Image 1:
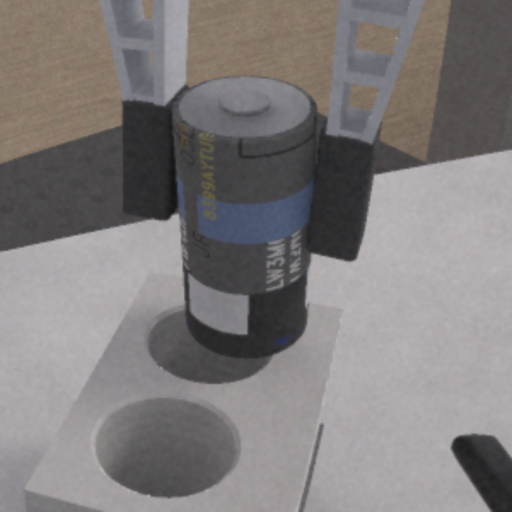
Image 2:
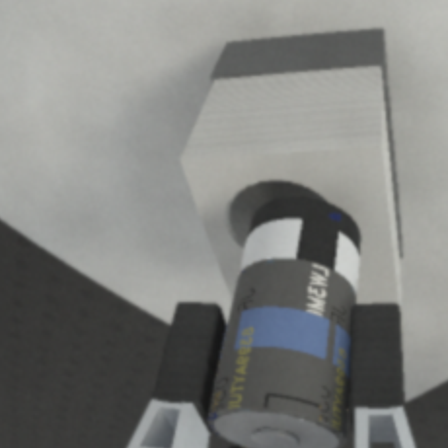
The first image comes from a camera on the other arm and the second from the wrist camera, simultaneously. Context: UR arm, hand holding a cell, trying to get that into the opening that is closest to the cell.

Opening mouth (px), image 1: (209, 340)
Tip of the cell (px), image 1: (246, 317)
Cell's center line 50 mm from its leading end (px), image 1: (244, 105)
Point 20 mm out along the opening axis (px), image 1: (215, 262)
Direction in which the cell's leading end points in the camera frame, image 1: [0.14, 0.74, 0.66]
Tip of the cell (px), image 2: (305, 232)
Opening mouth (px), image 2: (281, 224)
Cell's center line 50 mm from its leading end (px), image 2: (275, 436)
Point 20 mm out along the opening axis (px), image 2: (271, 286)
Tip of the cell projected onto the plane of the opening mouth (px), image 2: (307, 215)
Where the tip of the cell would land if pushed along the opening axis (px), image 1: (244, 340)

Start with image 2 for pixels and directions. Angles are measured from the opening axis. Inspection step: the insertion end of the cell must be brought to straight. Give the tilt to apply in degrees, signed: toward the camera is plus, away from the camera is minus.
-7°

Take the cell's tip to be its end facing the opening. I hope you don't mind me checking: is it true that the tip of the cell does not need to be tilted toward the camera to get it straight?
Yes

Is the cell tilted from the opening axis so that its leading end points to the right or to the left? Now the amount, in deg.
Right, 2 deg

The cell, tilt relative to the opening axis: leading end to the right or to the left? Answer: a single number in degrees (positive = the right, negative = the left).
2

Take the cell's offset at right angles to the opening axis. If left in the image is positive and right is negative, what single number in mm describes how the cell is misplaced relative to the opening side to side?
-6.1 mm

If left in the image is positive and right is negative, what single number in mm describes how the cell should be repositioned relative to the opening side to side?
+6.1 mm

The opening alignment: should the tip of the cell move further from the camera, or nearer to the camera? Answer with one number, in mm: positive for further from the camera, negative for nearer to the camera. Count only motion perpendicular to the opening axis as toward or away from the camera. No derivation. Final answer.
4.5
